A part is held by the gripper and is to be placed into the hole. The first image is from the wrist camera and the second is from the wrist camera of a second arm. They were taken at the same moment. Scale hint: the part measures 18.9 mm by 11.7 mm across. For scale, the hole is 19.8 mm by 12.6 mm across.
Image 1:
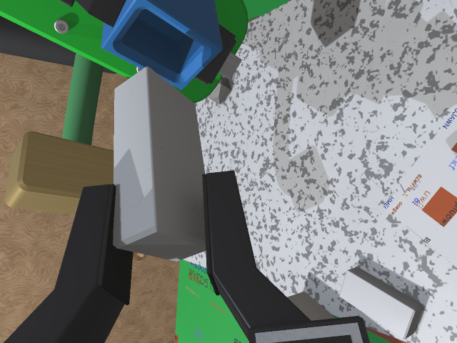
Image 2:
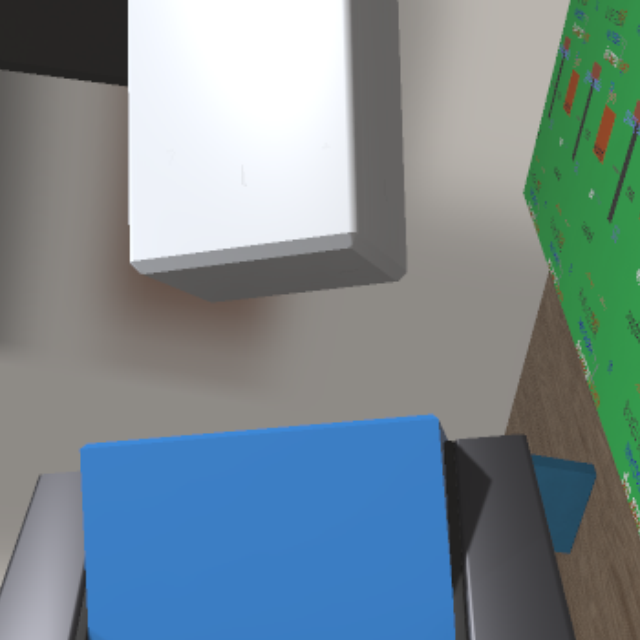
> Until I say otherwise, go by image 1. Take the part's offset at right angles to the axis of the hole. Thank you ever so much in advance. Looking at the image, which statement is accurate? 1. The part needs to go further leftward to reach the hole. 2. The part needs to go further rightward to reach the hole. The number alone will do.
2

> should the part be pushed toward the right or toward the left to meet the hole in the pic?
toward the right

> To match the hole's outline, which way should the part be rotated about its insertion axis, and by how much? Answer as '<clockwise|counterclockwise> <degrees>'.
counterclockwise 14

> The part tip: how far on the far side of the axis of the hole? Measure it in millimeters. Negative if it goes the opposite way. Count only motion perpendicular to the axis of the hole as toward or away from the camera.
5.0

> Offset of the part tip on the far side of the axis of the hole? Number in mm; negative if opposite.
5.0

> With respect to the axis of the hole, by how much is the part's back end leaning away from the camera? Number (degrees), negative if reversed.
1

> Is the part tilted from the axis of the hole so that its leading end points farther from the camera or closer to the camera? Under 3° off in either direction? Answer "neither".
neither

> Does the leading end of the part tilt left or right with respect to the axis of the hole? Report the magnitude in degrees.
left, 2°

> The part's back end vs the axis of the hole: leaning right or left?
right

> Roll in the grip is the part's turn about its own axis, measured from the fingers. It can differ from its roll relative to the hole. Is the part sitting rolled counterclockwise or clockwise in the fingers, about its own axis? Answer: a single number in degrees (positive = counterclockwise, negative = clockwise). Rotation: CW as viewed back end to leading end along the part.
29
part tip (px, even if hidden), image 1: [156, 95]
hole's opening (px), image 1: [163, 49]
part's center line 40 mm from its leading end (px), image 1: [167, 237]
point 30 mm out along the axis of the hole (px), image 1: [166, 135]
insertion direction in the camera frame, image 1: [-0.12, -0.84, 0.52]
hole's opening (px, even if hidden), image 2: [286, 439]
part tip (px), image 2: [273, 278]
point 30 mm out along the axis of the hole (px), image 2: [263, 97]
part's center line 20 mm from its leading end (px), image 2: [268, 37]
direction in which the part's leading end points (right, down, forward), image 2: [0.04, 1.00, -0.08]
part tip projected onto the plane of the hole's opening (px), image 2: [284, 432]
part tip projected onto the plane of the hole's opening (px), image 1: [156, 63]
